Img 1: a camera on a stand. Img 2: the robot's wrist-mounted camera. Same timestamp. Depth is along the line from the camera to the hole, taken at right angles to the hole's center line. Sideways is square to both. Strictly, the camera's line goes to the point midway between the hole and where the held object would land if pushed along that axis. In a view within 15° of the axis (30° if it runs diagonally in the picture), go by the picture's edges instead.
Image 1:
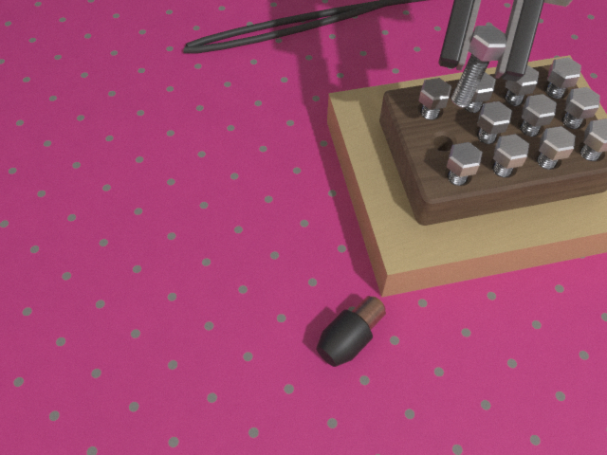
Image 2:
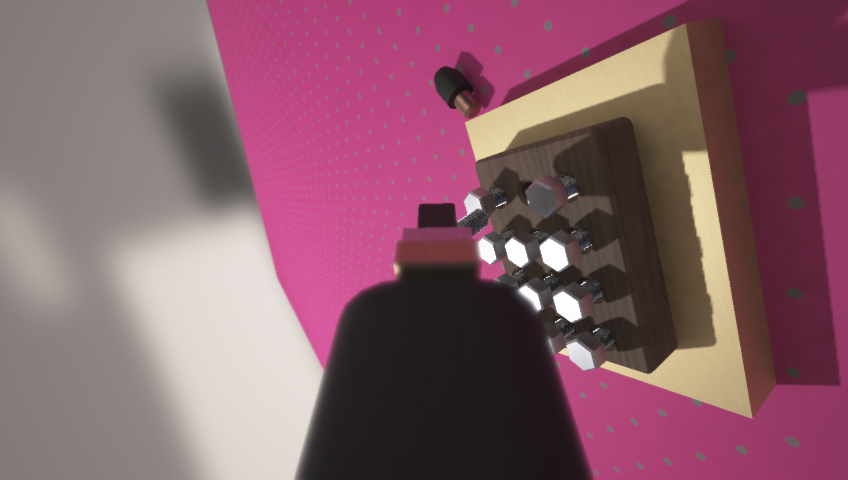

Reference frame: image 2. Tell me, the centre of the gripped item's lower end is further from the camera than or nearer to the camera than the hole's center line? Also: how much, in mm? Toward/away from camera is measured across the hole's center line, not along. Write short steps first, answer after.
Image 2: tip at (481, 217), hole at (528, 192)
Image 1: tip at (460, 100), hole at (444, 141)
Let g be the gap along the axis, d the offset away from image 2's camera, and s the offset downward in image 2
s ≈ 1.4 mm
In image 2 it looks 19.1 mm out along the axis: 0.72 g + 0.7 d = 19.1
In image 1 it looks 17.7 mm out along the axis: 0.66 g - 0.54 d + 0.53 s = 17.7
Solving: g = 26.1 mm, d = 0.5 mm
=> 0.5 mm further

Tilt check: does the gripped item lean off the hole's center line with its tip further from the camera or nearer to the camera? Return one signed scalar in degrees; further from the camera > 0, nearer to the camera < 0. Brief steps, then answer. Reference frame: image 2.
Tip at (481, 217)
10 mm back along its center line: (464, 229)
If it were straight, that would be at (461, 225)
The difference has a component of 0.3 px nearer to the camera
At about 1.49 px/mm, that's 0.3 / 1.49 = 0.2 mm
Its rear end leans asin(0.2 / 10) = 1° that way, so its tip points further from the camera
=> 1

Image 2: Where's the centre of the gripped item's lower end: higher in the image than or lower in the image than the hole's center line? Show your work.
Tip at (481, 217), hole at (528, 192)
Gap along the axis ≈ 26.2 mm
Pushed straight in, it lands at (528, 196)
Its miss has a component of 3.3 px toward the bottom of the picture
Scale that way ≈ 2.41 px/mm
Offset = 3.3 / 2.41 = 1.4 mm
=> lower

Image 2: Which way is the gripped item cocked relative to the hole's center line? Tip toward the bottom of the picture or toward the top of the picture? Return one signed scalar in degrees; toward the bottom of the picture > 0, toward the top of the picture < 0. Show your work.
Tip at (481, 217)
10 mm back along its center line: (464, 229)
If it were straight, that would be at (461, 225)
The difference has a component of 4.6 px toward the bottom of the picture
At about 2.69 px/mm, that's 4.6 / 2.69 = 1.7 mm
Its rear end leans asin(1.7 / 10) = 10° that way, so its tip points toward the top of the picture
=> -10

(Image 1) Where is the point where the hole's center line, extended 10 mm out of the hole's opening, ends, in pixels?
(448, 126)

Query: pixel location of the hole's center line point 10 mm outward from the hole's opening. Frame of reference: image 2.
(511, 200)

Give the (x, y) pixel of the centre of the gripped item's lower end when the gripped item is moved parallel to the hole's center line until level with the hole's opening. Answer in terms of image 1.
(447, 141)

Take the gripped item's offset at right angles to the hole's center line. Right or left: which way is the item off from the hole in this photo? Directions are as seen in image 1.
It's off to the right.

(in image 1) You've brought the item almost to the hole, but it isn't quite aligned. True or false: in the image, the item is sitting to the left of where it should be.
False
